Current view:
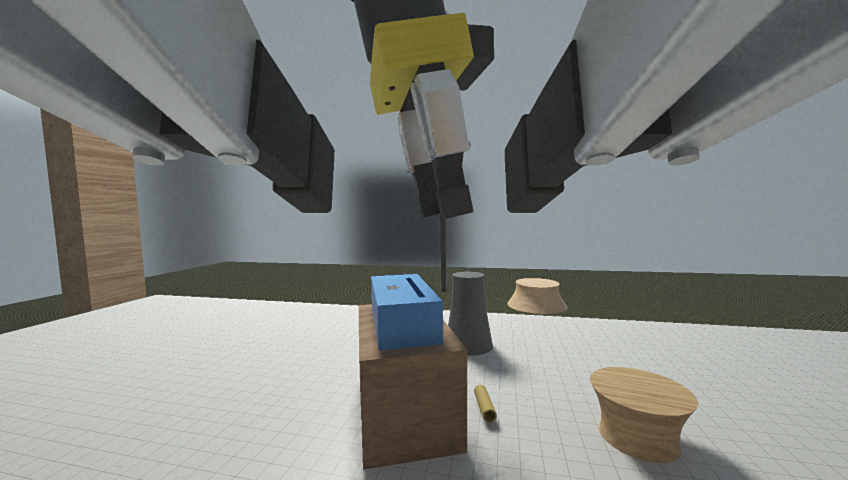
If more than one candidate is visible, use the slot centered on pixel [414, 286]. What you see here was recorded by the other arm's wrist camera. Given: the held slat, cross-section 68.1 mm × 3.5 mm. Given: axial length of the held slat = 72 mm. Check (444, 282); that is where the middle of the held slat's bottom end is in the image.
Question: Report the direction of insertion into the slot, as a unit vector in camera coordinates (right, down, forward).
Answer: [0.02, 1.00, 0.09]
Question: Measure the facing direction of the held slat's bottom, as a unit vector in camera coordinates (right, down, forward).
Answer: [0.02, 1.00, 0.07]
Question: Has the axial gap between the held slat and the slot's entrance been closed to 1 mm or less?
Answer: yes
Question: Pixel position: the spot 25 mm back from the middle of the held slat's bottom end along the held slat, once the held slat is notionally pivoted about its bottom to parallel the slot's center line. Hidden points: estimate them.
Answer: (443, 252)
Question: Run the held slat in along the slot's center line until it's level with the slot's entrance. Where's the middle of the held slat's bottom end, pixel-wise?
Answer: (444, 284)
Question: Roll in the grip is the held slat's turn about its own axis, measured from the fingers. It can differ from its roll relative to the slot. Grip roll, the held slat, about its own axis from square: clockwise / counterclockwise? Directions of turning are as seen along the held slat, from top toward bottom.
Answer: clockwise
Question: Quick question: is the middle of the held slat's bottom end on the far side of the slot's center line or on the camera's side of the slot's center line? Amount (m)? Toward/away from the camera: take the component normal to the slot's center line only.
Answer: Can't tell exactly from this view: probably between 0.0050 m to the far side and 0.0200 m to the far side. I'd look again from closer, or from another side.
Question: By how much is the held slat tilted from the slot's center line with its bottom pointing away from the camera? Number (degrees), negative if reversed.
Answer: -1
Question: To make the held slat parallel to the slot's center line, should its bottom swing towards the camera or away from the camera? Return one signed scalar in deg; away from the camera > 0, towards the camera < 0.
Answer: 1
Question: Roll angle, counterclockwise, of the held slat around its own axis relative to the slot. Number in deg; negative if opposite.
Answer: -15
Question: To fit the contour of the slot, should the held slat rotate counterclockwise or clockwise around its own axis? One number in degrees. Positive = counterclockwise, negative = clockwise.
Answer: 15
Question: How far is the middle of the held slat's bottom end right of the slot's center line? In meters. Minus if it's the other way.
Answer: 0.0243
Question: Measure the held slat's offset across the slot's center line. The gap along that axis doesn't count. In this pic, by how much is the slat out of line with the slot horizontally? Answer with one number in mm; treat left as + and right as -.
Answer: -24.3 mm
